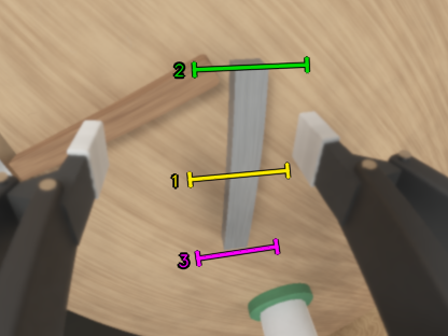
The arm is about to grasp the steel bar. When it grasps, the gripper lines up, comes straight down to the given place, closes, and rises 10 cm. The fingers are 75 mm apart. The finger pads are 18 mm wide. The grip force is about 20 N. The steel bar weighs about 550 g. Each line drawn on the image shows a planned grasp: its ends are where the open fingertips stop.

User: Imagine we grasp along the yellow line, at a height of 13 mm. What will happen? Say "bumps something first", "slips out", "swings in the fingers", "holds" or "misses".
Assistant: holds
